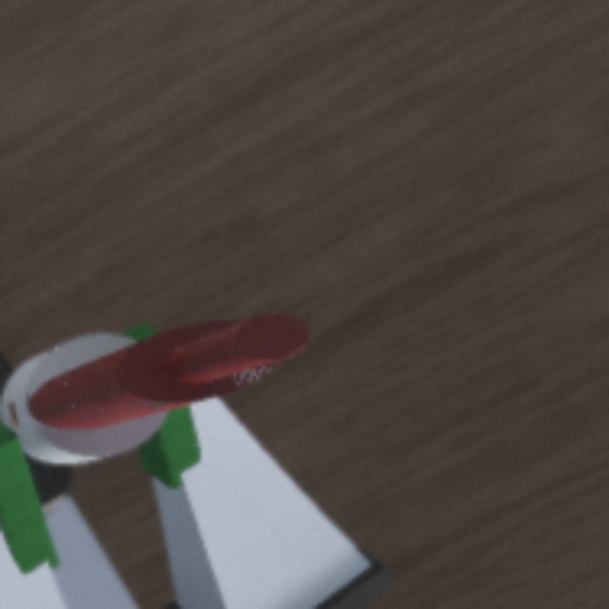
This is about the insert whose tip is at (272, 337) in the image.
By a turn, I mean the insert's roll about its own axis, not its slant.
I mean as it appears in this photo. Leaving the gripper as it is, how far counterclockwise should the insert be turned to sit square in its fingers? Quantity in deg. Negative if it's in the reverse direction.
18

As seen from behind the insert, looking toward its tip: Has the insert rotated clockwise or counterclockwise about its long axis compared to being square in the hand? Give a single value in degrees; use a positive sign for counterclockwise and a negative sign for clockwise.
18
